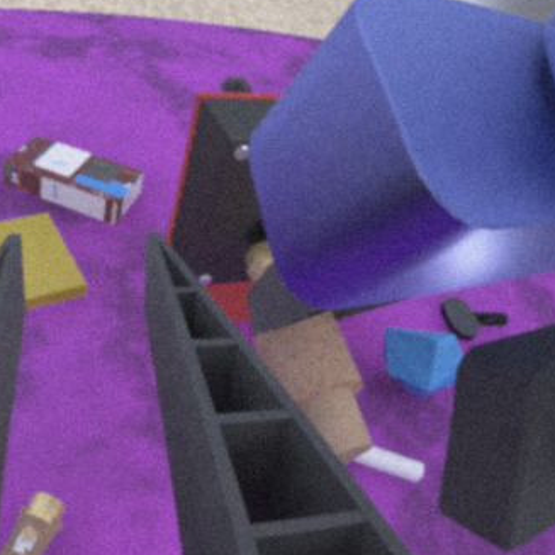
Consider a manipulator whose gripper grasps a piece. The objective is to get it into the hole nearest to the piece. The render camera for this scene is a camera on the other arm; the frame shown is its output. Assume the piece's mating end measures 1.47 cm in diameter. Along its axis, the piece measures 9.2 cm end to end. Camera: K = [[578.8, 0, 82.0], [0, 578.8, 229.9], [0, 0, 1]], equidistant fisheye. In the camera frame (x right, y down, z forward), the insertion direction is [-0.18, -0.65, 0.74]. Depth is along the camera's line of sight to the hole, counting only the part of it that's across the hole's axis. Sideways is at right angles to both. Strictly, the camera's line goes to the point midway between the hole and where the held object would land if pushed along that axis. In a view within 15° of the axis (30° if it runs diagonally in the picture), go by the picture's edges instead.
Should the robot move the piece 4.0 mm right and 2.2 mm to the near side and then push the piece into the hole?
No. Tilt the piece's back end 5° right and 7° to the near side, pivoting on its leading end. Then make that move, and push it straight in.
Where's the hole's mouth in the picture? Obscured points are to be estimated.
(261, 232)
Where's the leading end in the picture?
(261, 251)
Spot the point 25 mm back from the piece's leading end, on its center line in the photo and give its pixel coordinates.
(282, 301)
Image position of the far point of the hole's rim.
(266, 242)
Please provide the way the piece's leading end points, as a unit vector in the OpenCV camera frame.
[-0.16, -0.76, 0.63]
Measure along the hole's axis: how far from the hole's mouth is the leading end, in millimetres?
7.2 mm
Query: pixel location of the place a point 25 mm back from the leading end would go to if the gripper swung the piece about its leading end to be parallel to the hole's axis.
(285, 294)
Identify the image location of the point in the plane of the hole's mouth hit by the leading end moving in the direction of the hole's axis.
(254, 240)
